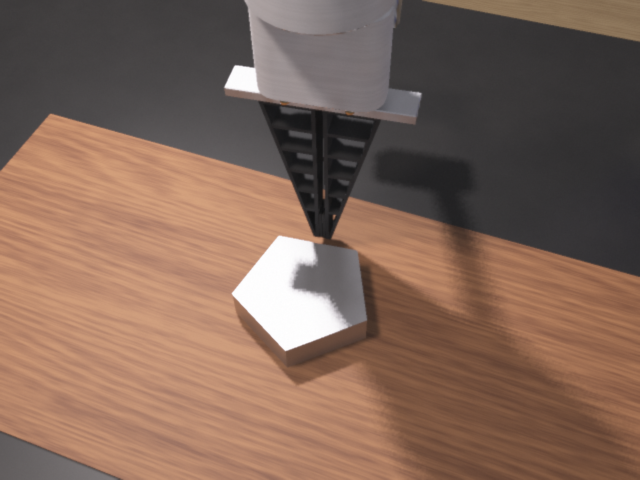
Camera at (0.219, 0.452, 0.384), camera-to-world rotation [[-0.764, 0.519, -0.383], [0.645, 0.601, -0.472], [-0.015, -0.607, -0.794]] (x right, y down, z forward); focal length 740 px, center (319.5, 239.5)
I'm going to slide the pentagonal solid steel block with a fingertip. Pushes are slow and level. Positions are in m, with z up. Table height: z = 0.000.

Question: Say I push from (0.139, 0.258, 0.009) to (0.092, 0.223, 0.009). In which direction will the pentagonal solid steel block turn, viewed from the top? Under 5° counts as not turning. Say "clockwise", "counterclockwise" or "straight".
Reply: clockwise
